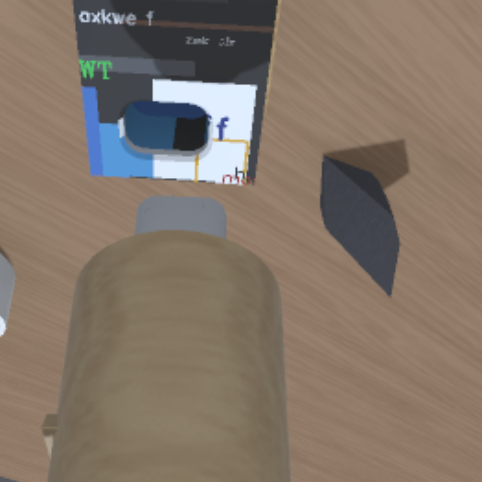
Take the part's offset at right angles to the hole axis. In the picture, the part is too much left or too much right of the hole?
Too much right

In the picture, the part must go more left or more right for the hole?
More left

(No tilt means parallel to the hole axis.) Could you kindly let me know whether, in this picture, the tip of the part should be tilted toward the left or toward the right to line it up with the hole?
The tip should be tilted toward the right.

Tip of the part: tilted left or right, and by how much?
Left by 2°

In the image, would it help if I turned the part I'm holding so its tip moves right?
Yes

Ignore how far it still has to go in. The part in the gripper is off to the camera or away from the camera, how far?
To the camera, 0.7 mm.
